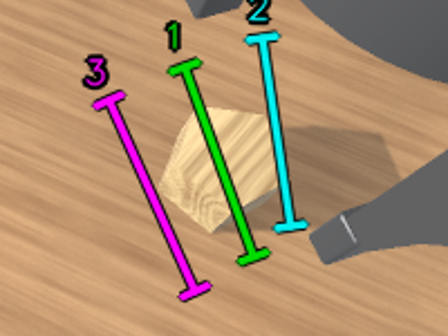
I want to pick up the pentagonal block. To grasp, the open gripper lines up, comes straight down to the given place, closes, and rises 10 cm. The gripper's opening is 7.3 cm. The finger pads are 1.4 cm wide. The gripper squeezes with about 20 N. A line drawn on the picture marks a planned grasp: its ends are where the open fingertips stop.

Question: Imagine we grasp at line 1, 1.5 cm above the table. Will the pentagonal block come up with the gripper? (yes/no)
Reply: yes
